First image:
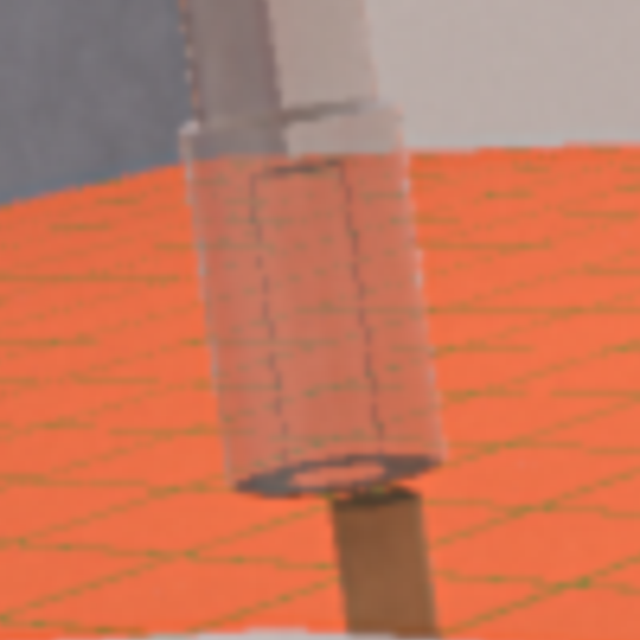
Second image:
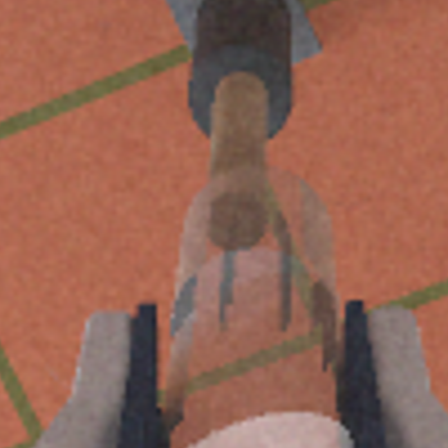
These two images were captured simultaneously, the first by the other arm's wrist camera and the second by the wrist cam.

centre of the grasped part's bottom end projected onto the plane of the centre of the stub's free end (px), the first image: [340, 502]
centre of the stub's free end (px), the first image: [374, 498]
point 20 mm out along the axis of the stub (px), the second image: [233, 290]
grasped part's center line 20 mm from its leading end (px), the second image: [255, 309]
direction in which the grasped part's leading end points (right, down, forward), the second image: [0.05, -0.44, 0.90]
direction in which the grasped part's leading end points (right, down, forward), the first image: [0.13, 0.99, -0.04]
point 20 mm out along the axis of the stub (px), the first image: [334, 206]
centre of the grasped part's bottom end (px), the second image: [257, 236]
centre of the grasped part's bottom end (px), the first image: [336, 475]
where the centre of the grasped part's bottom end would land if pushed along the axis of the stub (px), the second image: [257, 230]
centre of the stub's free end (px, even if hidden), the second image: [236, 222]
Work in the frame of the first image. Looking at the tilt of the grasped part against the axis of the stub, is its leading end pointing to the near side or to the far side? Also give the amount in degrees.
1° to the near side
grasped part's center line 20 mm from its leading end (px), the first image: [298, 183]
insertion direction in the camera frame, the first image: [0.14, 0.99, -0.03]
